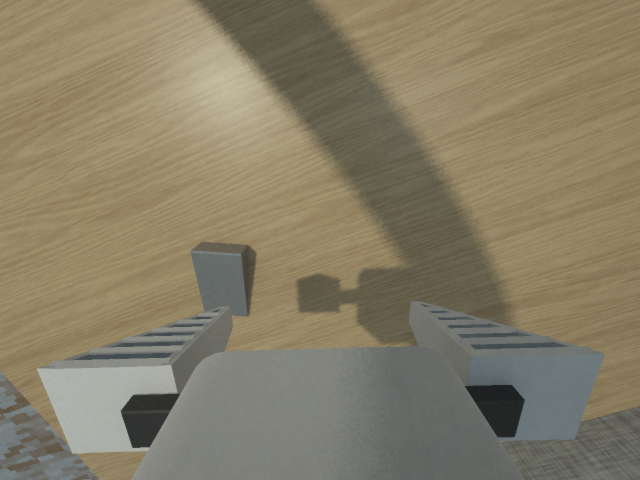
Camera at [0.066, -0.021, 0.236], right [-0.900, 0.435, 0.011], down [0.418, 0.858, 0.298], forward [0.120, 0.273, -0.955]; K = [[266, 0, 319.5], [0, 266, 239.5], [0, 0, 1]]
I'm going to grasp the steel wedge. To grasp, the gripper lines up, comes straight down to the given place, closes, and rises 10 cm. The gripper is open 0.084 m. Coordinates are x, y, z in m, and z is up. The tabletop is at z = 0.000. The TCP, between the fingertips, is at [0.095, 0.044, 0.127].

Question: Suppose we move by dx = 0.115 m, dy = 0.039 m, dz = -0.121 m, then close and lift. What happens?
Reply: The fingers miss it, and close on air.
